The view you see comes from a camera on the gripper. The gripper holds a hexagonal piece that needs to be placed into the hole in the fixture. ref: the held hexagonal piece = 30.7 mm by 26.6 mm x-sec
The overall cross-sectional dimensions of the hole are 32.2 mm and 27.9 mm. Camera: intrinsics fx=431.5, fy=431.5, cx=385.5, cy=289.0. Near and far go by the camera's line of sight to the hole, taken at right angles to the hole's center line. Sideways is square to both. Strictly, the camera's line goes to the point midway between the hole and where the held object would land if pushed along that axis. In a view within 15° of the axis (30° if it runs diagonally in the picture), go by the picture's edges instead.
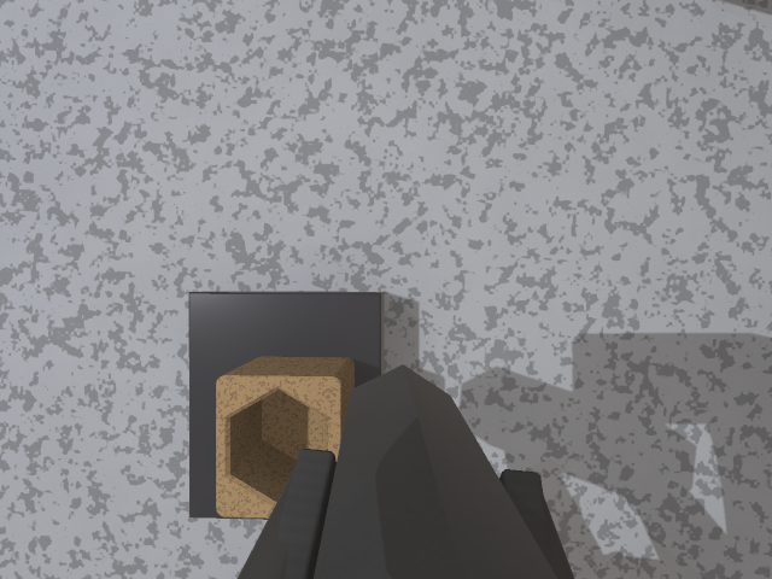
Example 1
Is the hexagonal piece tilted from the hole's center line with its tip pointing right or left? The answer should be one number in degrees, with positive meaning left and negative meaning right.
+4
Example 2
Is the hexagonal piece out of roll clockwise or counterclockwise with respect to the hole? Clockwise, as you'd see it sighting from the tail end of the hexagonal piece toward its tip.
clockwise
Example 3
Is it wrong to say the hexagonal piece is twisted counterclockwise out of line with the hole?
Yes
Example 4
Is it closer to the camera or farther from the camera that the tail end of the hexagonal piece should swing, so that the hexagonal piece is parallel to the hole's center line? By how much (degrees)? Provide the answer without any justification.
closer, 1°
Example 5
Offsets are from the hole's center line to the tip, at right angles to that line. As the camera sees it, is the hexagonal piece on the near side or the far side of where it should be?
the near side
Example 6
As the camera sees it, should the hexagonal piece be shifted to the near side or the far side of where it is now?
the far side
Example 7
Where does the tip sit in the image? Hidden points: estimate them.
(398, 419)
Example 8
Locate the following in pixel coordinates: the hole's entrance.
(278, 447)
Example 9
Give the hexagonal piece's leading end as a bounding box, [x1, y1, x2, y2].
[351, 370, 445, 468]
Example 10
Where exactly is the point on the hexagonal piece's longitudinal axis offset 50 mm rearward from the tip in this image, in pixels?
(416, 534)
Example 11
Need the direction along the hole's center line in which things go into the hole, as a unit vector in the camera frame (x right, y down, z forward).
[0.04, -0.01, 1.00]
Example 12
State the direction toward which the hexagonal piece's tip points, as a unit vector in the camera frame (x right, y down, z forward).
[-0.02, -0.05, 1.00]
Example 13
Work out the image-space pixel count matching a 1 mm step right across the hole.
3.6
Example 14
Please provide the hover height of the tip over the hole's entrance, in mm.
2.3 mm
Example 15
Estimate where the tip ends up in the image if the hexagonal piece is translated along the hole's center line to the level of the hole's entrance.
(399, 417)
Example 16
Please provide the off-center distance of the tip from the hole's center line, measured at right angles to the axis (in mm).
34.9 mm
